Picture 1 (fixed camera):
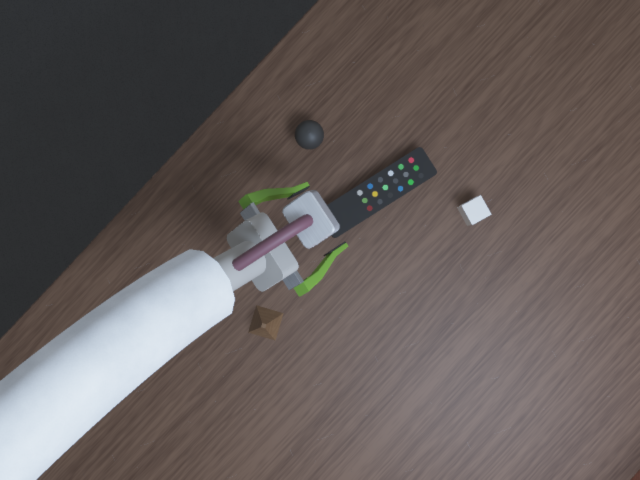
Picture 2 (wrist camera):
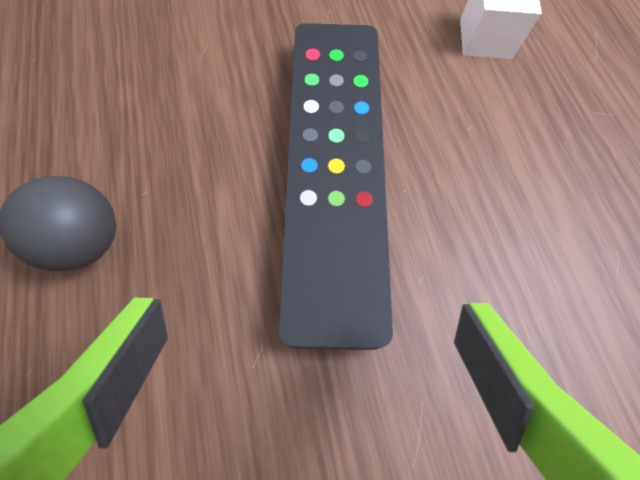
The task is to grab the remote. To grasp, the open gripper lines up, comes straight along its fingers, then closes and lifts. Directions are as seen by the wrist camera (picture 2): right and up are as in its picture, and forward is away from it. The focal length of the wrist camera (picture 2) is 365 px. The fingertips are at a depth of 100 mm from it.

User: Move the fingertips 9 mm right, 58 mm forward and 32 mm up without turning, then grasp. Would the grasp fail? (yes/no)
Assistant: no

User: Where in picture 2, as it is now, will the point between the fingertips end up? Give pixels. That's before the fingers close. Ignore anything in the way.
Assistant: (335, 217)

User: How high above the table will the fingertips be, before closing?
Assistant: 14 mm

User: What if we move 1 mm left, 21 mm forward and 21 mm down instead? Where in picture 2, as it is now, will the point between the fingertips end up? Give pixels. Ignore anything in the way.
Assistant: (309, 371)

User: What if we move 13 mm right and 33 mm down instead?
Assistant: (360, 439)

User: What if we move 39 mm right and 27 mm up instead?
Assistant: (453, 222)

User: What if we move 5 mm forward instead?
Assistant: (312, 317)

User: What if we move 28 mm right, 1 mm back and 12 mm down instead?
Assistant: (417, 366)

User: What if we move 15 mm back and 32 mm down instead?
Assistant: (310, 472)

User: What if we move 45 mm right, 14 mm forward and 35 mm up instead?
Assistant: (458, 198)

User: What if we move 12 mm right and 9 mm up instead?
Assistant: (356, 289)
